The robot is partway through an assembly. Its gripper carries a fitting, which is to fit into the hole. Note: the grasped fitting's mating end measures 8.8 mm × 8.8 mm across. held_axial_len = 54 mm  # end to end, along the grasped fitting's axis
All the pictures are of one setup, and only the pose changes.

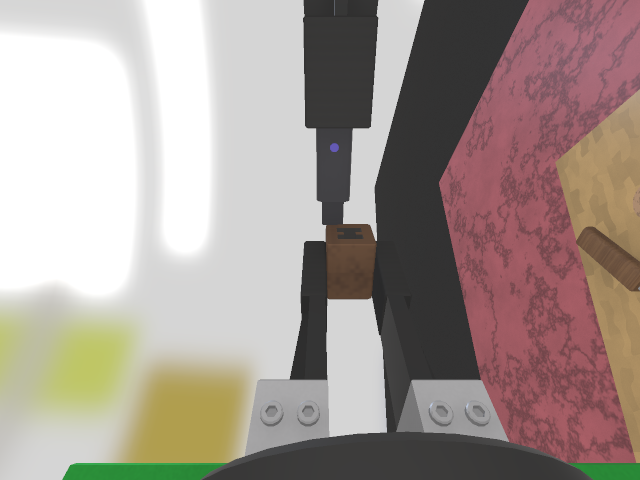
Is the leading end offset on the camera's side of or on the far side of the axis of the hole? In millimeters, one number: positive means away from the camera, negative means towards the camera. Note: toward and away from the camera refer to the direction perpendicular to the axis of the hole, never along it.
11.3
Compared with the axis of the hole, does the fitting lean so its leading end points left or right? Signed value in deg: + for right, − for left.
0.0
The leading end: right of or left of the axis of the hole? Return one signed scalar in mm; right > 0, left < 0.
-7.5
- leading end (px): (332, 220)
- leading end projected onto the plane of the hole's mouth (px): (332, 221)

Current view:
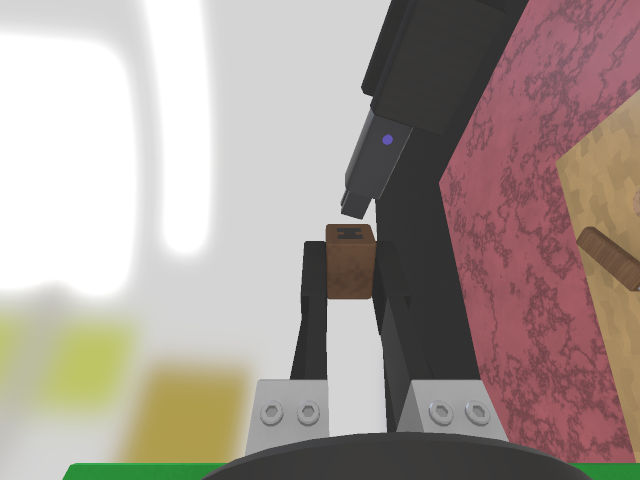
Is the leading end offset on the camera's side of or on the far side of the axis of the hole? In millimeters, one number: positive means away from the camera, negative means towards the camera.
2.4
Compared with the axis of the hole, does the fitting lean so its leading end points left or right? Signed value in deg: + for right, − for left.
-17.9
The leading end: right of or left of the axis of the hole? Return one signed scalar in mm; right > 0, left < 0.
0.0
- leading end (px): (350, 211)
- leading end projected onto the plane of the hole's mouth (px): (349, 230)

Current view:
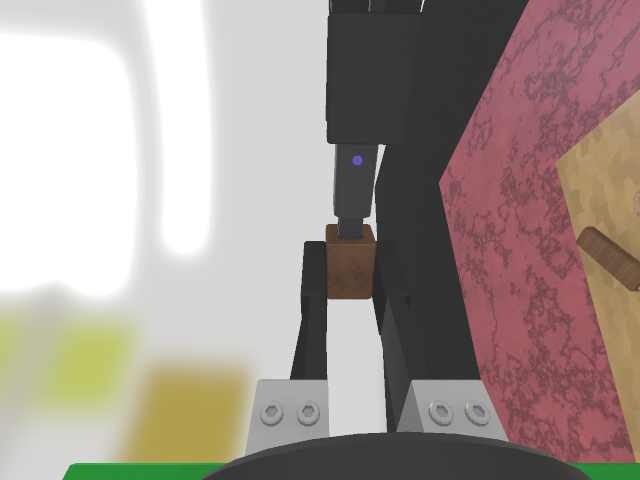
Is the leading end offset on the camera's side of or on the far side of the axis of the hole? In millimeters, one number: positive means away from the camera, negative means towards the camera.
-1.6
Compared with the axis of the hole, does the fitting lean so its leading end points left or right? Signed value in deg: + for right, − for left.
-1.5
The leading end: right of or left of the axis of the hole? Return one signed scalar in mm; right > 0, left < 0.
-0.3
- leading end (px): (349, 233)
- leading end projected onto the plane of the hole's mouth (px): (349, 235)

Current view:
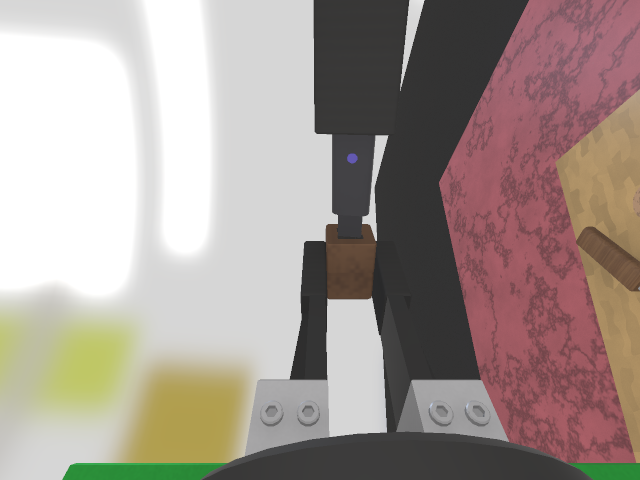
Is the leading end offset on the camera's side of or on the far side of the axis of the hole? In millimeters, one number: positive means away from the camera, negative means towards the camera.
-2.2
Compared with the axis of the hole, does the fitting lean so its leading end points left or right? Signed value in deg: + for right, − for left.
0.2
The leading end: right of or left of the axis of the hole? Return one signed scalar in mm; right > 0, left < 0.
0.1
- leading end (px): (350, 230)
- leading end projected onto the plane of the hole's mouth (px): (349, 235)
